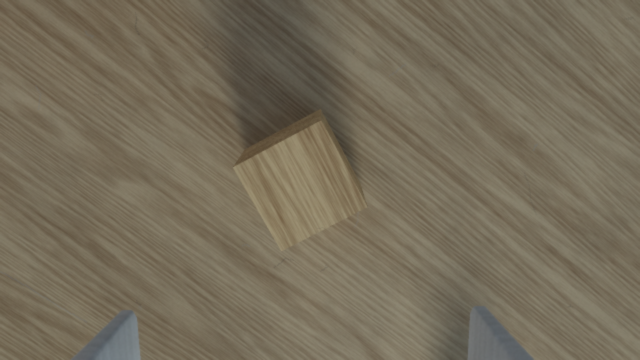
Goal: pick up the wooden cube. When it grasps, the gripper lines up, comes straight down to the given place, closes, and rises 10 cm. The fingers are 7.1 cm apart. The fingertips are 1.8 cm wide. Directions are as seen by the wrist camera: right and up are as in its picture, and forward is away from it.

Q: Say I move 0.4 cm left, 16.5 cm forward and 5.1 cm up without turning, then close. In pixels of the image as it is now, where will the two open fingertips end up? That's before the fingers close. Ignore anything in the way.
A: (232, 148) and (375, 146)

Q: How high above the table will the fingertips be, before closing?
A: 2.9 cm

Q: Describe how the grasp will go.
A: It's held firmly, and lifts cleanly.

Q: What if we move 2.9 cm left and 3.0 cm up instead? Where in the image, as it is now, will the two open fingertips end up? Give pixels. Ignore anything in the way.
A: (4, 204) and (333, 201)
